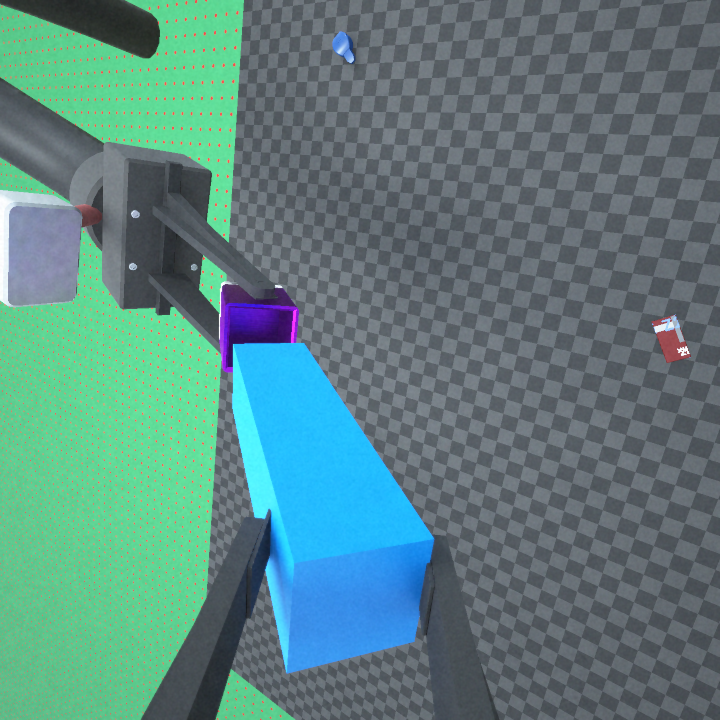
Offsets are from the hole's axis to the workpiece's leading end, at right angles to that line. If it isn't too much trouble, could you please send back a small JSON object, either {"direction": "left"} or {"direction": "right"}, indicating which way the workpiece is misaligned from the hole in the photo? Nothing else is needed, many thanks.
{"direction": "left"}
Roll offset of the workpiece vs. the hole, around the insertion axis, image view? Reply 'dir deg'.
ccw 2
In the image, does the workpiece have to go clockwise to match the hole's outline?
Yes.
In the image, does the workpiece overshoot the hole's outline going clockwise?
No.
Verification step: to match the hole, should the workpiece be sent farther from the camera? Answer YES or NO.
NO
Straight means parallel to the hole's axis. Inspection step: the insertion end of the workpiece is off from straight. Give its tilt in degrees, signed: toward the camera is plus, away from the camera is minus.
2°
